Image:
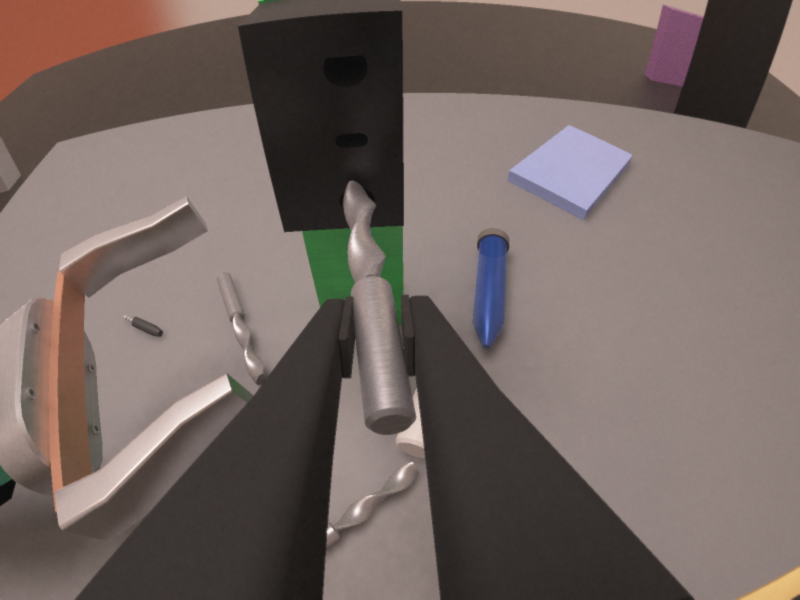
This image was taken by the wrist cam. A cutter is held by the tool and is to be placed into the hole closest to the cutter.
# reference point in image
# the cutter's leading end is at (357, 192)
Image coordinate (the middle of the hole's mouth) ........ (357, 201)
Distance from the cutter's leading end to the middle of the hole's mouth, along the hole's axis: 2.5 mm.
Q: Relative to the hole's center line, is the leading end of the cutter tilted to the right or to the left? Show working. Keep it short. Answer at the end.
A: Leading end at (357, 192)
50 mm back along its center line: (368, 273)
If it were straight, that would be at (354, 285)
The difference has a component of 13.9 px to the right
At about 3.13 px/mm, that's 13.9 / 3.13 = 4.4 mm
Its back end leans asin(4.4 / 50) = 5° that way, so its leading end points to the left
So: Left
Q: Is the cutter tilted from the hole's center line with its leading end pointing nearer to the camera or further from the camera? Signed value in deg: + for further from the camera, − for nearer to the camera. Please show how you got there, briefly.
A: If it were straight, the cutter would be seen about 37° from end-on
It's seen about 31° from end-on
Its back end leans 37 - 31 = 6° nearer to the camera, so its leading end points further from the camera
So: 6
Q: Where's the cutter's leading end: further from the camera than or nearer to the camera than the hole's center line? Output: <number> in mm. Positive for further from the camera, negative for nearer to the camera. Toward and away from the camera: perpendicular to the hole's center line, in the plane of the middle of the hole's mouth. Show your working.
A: Leading end at (357, 192), hole at (357, 201)
Gap along the axis ≈ 2.5 mm
Pushed straight in, it lands at (357, 188)
Its miss has a component of 13.3 px nearer to the camera
Scale that way ≈ 1.91 px/mm
Offset = 13.3 / 1.91 = 7.0 mm
So: -7.0
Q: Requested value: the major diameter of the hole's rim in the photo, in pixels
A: 36
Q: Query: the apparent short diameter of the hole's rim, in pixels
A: 28
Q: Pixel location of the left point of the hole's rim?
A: (339, 201)
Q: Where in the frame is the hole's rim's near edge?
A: (358, 187)
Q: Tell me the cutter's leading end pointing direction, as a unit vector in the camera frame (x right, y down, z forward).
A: [-0.14, -0.70, 0.70]
